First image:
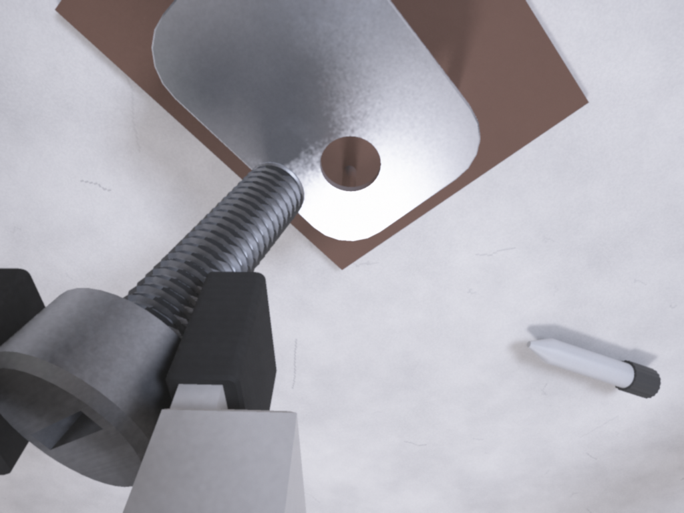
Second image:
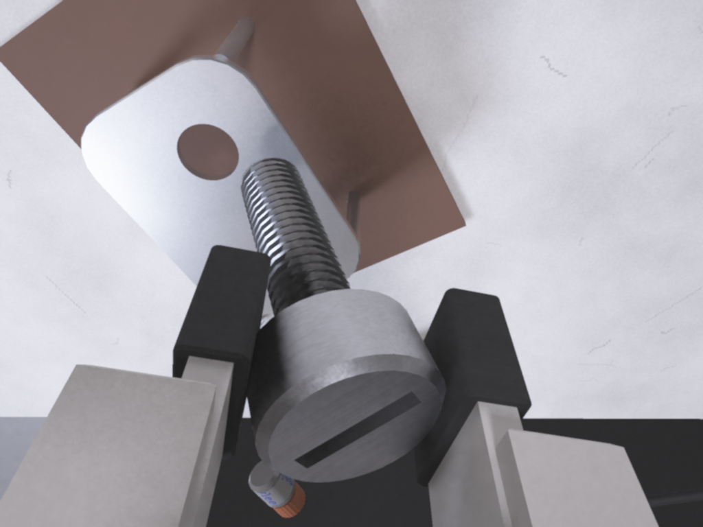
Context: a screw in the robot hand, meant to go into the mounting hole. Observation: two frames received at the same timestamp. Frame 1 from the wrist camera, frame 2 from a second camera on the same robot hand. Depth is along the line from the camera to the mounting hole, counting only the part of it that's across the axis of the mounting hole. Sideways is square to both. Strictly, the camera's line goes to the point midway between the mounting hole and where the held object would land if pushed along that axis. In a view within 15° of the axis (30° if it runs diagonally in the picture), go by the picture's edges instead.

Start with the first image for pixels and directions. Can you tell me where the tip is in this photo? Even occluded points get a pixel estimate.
[277, 188]
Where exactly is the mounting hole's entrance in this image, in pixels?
[350, 164]
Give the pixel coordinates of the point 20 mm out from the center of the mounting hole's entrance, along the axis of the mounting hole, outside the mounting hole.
[348, 202]
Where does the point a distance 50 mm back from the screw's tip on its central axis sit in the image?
[161, 320]
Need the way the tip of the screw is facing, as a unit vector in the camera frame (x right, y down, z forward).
[0.34, -0.58, 0.74]
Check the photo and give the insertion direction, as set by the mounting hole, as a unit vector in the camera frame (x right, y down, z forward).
[0.04, -0.59, 0.80]
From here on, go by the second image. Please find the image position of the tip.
[270, 183]
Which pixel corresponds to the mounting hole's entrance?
[208, 153]
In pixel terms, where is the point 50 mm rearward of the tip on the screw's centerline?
[318, 319]
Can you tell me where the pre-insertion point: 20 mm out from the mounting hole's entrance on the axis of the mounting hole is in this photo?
[188, 190]
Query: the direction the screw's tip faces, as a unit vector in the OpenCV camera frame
[-0.28, -0.61, 0.74]
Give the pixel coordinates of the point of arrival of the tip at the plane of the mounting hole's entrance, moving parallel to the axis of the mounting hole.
[276, 163]
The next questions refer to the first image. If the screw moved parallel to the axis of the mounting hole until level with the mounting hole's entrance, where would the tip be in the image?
[283, 168]
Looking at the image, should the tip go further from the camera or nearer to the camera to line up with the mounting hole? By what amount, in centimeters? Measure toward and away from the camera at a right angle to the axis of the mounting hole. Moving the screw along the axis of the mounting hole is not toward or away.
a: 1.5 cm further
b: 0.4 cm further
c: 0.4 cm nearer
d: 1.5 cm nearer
c
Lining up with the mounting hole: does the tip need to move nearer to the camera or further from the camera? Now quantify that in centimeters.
nearer, 0.4 cm
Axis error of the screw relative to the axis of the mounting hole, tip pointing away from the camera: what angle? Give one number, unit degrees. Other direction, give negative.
-4.8
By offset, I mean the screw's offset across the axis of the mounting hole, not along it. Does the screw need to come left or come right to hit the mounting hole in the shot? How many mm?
Right, 18 mm
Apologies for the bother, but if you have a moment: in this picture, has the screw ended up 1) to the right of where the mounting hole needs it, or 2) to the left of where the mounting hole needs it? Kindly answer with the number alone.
2
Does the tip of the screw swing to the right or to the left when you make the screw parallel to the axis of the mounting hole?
left
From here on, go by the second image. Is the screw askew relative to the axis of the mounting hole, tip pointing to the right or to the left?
left
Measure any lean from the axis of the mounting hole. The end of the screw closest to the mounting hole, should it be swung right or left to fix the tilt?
It should be swung right.
